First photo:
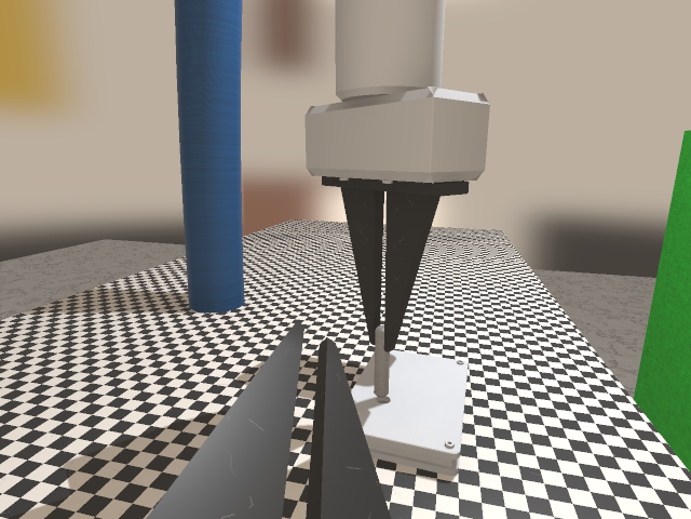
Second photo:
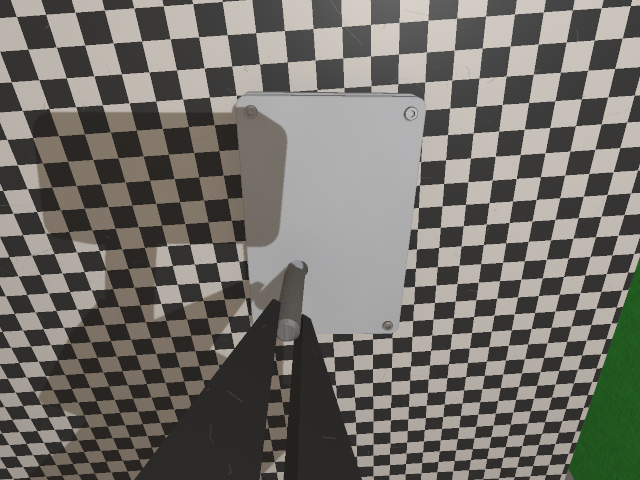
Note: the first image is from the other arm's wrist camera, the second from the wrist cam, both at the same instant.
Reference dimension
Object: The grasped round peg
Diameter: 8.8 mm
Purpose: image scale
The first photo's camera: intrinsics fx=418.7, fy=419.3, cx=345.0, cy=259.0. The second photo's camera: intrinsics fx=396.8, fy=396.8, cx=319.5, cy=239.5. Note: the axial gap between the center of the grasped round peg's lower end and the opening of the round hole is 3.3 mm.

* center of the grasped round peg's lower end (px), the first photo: [381, 394]
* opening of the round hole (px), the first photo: [383, 399]
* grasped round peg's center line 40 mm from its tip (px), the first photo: [382, 330]
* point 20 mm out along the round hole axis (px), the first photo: [384, 369]
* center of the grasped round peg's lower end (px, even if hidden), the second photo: [294, 274]
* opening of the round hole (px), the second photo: [297, 269]
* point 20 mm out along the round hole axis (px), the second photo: [296, 295]
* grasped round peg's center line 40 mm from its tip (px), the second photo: [286, 329]
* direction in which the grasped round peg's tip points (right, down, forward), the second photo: [0.01, -0.37, 0.93]
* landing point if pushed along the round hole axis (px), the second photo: [294, 270]
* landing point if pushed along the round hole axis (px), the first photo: [380, 399]
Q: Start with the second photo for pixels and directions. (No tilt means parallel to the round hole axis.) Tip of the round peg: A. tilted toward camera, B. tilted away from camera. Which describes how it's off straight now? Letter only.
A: B
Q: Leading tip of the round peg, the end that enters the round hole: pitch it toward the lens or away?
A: Toward the lens
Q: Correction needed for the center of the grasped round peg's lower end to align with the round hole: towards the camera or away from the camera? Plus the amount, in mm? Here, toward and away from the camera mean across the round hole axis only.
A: towards, 1 mm
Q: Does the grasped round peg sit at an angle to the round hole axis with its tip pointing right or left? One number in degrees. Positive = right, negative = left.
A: 2
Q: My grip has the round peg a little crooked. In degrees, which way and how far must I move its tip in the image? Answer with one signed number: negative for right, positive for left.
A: 2°
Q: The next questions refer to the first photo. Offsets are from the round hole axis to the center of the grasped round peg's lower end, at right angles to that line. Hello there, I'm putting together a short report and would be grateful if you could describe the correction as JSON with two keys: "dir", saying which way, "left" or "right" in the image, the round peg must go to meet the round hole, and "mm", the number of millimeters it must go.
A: {"dir": "right", "mm": 1}
